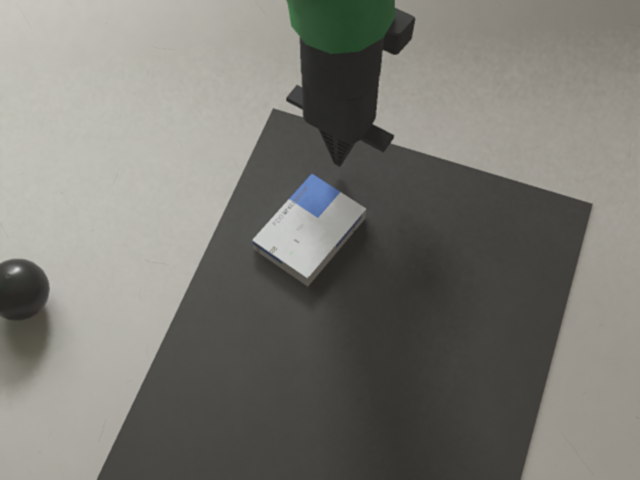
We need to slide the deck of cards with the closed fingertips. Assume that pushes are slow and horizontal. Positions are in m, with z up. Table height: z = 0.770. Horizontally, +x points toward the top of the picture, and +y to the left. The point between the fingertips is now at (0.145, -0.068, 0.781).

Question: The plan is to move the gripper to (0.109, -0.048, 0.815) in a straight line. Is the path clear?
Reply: Yes.
